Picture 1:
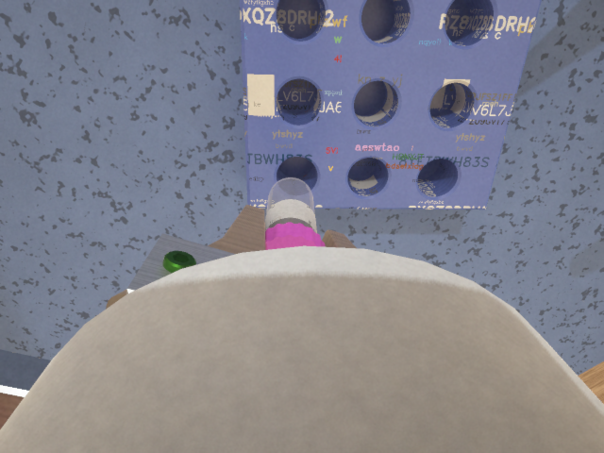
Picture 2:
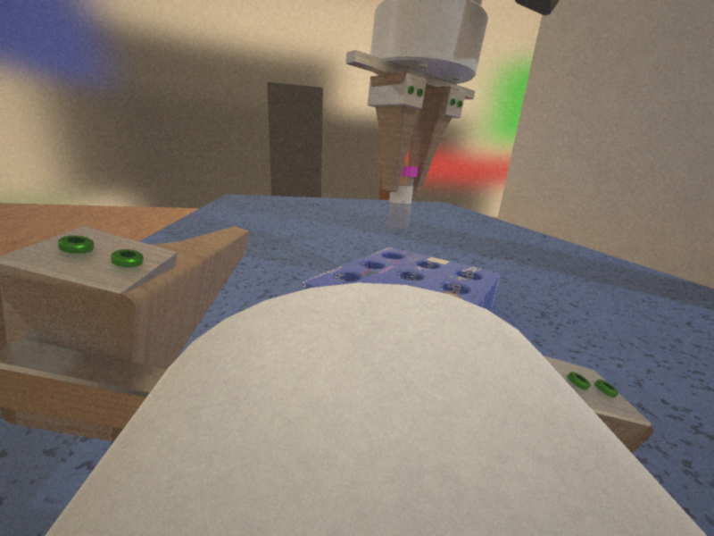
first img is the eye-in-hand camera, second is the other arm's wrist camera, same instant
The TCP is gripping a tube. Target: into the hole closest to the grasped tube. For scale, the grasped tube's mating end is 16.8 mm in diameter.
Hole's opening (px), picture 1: x=297, y=177

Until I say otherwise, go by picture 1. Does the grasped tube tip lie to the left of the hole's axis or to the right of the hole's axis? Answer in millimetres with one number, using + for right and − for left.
-3
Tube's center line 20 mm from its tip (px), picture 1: x=290, y=214

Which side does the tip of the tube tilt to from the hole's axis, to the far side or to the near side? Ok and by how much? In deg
1° to the near side

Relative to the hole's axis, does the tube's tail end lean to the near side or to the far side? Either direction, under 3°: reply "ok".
ok
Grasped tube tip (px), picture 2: x=397, y=234
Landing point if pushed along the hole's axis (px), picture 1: x=290, y=175
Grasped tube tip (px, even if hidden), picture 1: x=290, y=191
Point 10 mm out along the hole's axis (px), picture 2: x=393, y=243
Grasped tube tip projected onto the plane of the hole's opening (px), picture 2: x=395, y=254

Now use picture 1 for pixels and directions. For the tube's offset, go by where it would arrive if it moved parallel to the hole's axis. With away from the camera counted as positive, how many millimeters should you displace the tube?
1 mm

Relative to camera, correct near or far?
Far
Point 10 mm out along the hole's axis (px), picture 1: x=297, y=186
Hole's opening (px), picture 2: x=392, y=255

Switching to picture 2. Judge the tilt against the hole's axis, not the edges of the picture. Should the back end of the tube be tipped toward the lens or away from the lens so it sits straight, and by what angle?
Toward the lens, 2°

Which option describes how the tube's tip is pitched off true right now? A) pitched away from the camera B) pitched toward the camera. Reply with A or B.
B
